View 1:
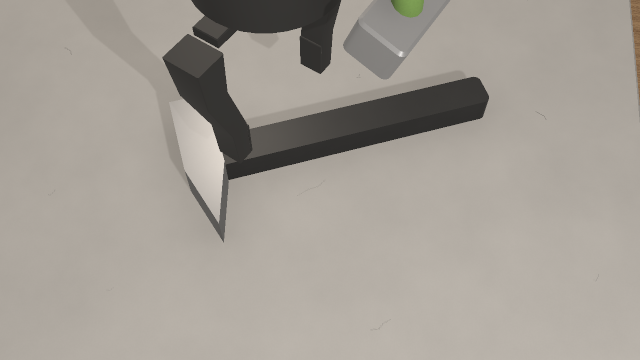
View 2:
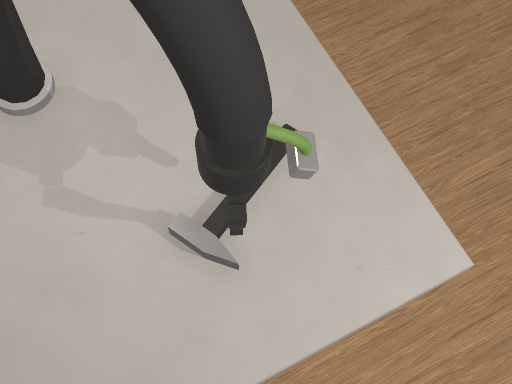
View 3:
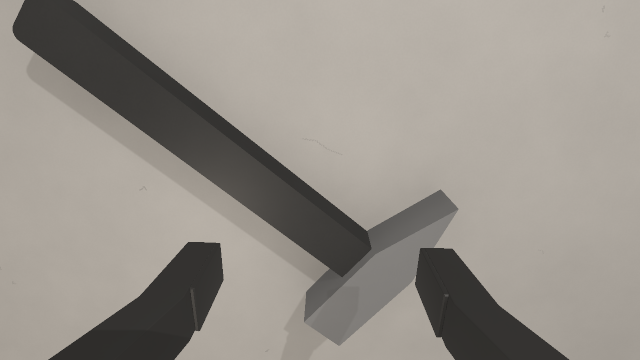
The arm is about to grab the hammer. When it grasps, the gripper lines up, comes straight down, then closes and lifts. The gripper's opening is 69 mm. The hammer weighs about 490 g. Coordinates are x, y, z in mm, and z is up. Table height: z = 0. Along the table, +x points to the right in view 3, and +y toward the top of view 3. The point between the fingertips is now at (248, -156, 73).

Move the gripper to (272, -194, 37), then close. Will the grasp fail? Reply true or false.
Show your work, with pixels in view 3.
Open fingertips: (301, 285) and (439, 289)
Their height above the table: 37 mm
Way in: clear.
Between the pads: nothing. They close 10 mm short of it.
Answer: true

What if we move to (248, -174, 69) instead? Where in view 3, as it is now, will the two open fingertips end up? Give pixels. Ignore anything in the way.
(230, 296) and (409, 300)

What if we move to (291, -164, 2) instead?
(336, 202) and (458, 205)
